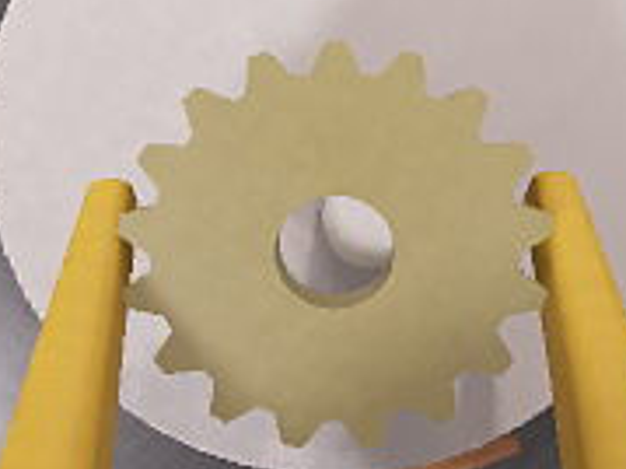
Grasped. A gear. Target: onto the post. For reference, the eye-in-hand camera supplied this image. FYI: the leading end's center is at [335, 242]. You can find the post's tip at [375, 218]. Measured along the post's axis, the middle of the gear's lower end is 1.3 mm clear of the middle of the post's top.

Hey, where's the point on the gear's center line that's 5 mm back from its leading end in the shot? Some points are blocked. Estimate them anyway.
[335, 248]
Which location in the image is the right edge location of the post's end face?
[427, 216]
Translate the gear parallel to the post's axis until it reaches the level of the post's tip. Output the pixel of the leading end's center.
[335, 241]
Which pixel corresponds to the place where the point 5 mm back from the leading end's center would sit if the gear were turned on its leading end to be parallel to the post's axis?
[336, 248]
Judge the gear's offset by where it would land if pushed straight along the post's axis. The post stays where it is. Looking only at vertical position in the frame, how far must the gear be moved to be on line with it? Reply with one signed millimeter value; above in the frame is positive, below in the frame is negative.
+3 mm
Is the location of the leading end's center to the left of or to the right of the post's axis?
Left
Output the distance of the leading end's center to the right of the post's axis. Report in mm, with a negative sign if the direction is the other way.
-5
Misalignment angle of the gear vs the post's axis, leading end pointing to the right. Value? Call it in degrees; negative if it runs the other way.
+3
